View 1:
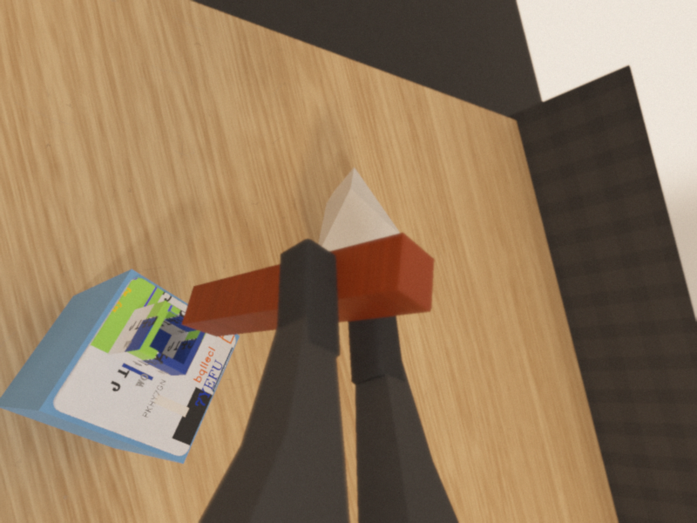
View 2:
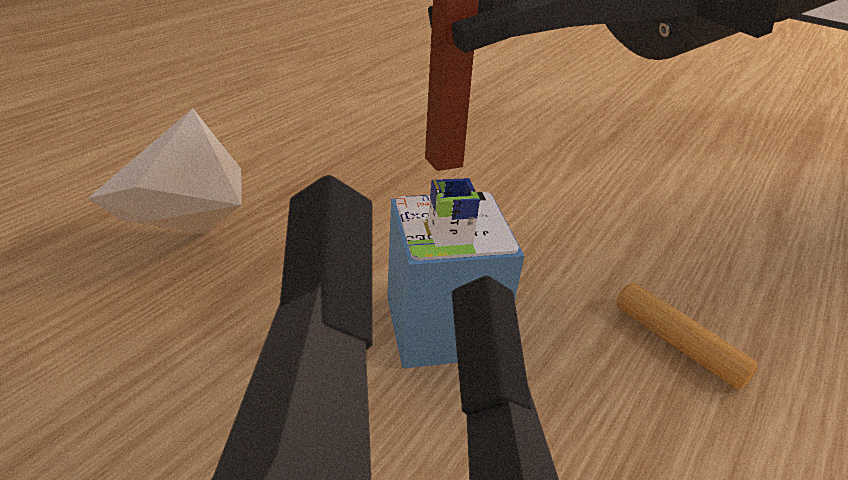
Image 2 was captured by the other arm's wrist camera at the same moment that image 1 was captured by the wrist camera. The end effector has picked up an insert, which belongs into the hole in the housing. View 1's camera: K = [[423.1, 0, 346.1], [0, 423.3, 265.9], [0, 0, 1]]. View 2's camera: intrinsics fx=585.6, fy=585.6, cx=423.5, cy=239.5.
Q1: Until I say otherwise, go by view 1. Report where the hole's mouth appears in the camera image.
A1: (176, 337)
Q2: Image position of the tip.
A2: (203, 311)
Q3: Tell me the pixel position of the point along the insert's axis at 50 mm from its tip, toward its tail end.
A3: (348, 285)
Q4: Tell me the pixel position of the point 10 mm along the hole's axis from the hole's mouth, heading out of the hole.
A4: (194, 334)
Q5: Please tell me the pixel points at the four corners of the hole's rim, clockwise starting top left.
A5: (169, 310), (201, 329), (183, 364), (149, 346)
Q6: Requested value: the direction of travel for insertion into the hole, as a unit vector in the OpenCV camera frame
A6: [-0.74, 0.19, 0.65]
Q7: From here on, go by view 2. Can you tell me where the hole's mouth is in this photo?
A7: (455, 188)
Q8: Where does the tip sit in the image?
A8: (443, 163)
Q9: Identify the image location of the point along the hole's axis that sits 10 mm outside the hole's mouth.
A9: (457, 165)
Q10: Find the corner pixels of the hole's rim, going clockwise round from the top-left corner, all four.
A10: (438, 181), (465, 180), (473, 195), (444, 197)
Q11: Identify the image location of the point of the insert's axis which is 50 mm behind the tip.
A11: (454, 21)
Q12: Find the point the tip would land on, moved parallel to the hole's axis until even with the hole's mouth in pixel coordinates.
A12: (441, 191)
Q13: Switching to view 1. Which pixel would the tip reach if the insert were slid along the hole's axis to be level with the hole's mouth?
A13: (182, 317)
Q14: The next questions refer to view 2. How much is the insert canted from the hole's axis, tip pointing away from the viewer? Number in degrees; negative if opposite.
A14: -3
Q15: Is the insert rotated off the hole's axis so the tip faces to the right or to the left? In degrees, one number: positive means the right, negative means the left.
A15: 1
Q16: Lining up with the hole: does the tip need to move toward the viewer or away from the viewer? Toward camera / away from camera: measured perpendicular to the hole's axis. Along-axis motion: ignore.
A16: Away
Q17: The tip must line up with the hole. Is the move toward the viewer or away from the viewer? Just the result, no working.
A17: Away
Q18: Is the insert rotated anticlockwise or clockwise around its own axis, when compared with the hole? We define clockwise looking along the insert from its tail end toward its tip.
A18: Anticlockwise
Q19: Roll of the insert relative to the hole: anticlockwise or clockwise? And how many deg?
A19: Anticlockwise, 11°
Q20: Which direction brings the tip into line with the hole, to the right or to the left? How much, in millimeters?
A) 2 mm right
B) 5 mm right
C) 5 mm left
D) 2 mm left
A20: B
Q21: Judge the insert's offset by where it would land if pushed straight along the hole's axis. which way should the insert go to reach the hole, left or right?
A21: right
